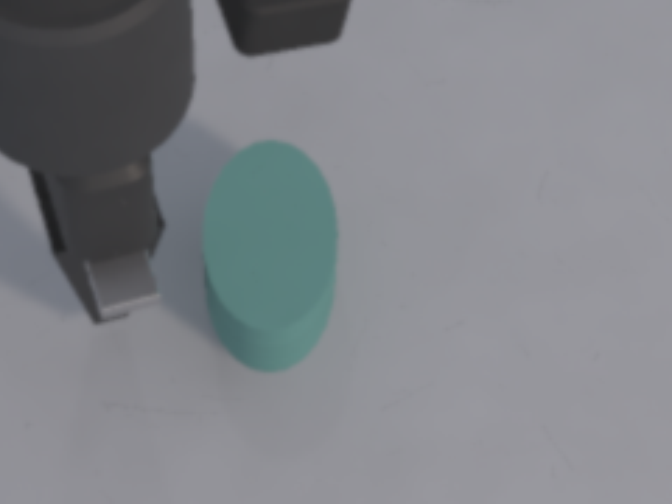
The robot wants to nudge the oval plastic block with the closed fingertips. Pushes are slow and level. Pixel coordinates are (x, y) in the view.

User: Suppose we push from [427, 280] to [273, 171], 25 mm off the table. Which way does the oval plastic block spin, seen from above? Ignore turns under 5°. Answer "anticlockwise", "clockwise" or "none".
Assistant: anticlockwise
